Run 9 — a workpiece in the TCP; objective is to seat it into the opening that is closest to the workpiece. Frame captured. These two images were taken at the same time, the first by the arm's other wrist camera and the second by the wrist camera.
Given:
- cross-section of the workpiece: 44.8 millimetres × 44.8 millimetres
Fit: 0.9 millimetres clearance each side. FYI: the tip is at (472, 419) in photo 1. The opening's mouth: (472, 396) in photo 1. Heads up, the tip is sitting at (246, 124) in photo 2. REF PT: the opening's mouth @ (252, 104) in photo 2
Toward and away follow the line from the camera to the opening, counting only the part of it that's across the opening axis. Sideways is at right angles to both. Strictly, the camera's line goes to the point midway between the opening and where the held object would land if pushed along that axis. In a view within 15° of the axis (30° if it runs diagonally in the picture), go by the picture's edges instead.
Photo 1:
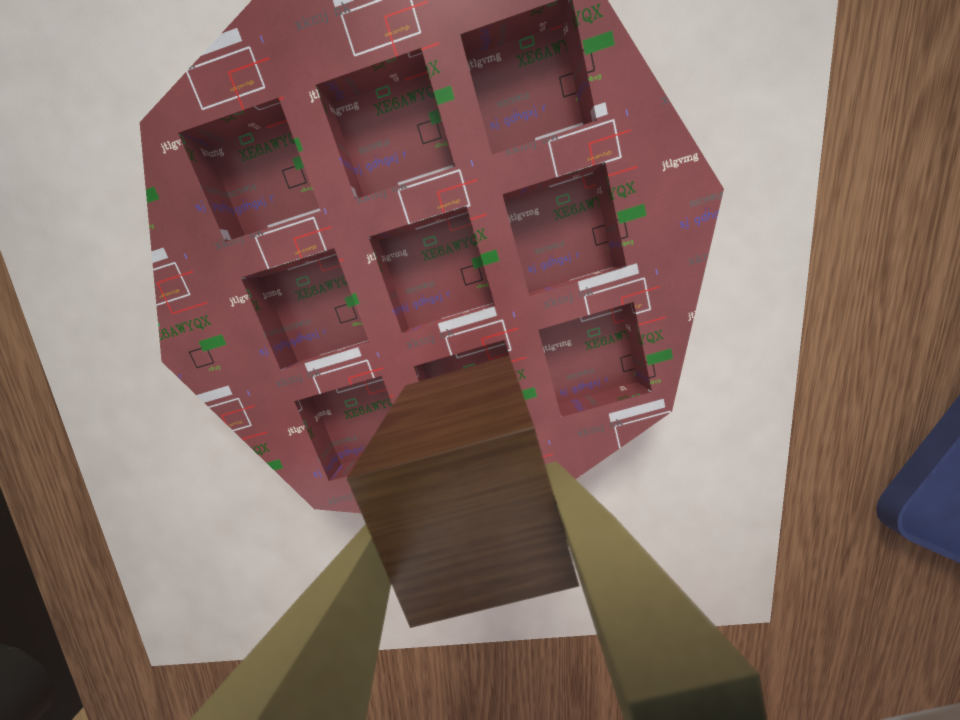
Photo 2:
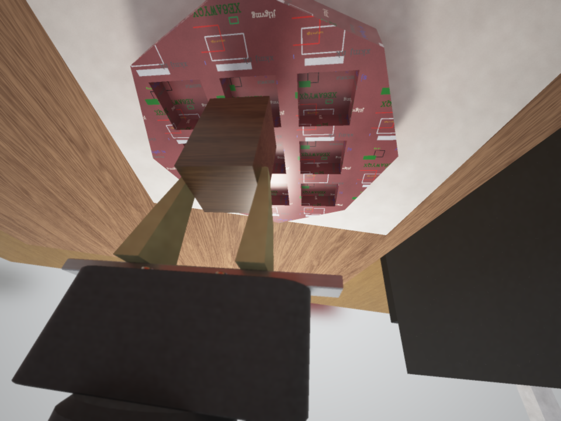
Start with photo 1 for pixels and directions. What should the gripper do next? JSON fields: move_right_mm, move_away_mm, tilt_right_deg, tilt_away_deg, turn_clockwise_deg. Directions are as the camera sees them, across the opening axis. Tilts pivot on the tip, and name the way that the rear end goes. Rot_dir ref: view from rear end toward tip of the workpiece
{"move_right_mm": -0.4, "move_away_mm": 0.0, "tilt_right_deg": 0, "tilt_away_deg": 0, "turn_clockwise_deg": 0}
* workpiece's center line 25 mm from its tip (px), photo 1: (471, 446)
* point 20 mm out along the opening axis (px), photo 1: (471, 411)
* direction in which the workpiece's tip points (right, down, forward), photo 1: [0.00, -0.24, 0.97]
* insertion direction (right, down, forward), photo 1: [0.00, -0.23, 0.97]
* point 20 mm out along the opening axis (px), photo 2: (248, 117)
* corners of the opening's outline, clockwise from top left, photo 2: (219, 78), (275, 74), (281, 127), (234, 128)
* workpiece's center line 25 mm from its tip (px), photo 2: (239, 144)
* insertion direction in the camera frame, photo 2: [0.10, -0.82, 0.57]
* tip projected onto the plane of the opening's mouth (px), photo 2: (252, 104)
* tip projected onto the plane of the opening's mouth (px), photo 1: (473, 396)
